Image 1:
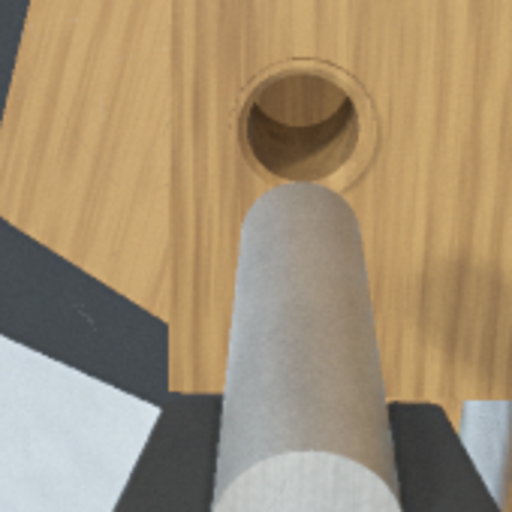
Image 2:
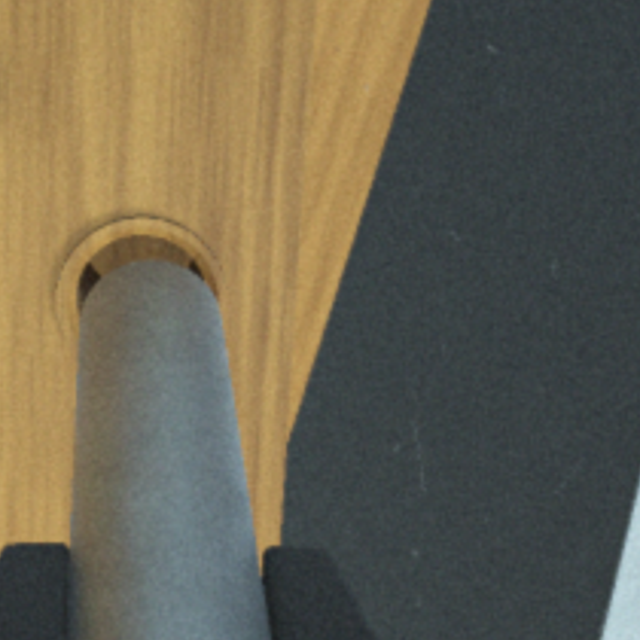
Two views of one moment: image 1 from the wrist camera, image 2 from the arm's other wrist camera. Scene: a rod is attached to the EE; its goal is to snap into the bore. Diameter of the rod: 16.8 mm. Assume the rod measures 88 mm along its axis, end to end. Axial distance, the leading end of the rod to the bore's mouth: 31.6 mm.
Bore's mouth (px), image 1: (303, 131)
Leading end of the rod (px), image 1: (300, 239)
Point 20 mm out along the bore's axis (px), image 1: (305, 168)
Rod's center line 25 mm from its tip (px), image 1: (302, 298)
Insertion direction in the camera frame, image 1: [0.00, -0.40, 0.92]
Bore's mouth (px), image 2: (141, 301)
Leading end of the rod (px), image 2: (150, 327)
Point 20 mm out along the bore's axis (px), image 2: (142, 349)
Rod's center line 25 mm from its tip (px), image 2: (155, 414)
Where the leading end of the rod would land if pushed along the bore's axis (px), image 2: (148, 253)
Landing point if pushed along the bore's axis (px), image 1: (297, 171)
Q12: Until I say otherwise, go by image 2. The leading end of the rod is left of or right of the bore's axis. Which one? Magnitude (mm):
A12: 1.0 mm right
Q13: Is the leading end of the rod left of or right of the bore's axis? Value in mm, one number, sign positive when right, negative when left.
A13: 1.0
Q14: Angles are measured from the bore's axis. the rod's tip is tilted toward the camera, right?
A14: yes
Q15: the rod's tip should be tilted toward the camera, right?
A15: no
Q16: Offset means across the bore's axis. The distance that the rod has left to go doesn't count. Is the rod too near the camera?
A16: Yes
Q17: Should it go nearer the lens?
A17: No
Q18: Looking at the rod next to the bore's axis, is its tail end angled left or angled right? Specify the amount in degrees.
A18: 0°
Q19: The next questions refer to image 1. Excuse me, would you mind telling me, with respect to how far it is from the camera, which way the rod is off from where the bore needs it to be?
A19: Too far from the camera
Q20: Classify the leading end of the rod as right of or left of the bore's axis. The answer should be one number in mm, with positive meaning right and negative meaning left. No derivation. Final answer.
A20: -1.3
